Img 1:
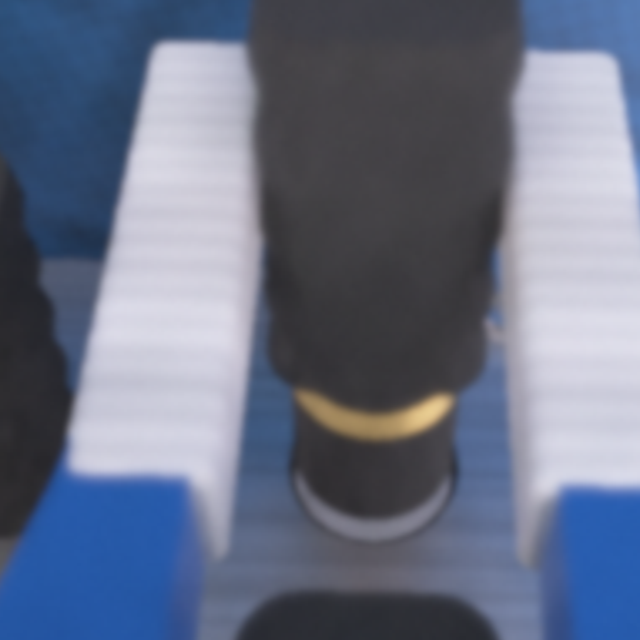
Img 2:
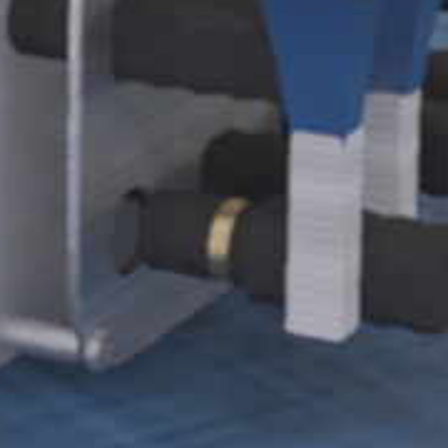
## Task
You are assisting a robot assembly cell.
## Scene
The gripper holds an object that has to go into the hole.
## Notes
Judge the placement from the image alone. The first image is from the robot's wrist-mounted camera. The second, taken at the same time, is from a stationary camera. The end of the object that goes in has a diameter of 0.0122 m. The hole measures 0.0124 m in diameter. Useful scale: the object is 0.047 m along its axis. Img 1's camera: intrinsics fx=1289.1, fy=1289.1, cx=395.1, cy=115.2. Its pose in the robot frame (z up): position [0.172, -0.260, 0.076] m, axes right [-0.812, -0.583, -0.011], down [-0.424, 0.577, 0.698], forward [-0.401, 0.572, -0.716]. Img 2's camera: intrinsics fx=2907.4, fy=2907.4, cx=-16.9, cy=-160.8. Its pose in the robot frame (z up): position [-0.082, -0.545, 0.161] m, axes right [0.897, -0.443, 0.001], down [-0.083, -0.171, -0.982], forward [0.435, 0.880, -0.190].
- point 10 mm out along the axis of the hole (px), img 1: (375, 393)
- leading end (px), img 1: (374, 452)
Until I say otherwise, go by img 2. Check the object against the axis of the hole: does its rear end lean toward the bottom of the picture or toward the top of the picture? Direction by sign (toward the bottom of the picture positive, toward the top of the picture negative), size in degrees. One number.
0
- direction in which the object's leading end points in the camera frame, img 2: [-0.87, -0.10, 0.48]
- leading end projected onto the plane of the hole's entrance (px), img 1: (373, 477)
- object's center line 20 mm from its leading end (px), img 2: (278, 250)
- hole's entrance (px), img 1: (373, 464)
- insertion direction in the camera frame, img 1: [-0.02, 0.72, 0.70]
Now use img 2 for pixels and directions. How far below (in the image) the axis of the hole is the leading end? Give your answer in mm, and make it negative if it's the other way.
-1
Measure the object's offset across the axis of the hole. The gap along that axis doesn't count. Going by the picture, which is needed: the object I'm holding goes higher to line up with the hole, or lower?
lower
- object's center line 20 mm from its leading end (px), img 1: (378, 289)
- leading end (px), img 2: (154, 227)
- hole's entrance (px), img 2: (131, 231)
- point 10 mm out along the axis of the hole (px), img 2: (192, 241)
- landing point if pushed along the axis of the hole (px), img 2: (131, 223)
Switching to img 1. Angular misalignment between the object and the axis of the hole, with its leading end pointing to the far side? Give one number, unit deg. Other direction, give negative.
0
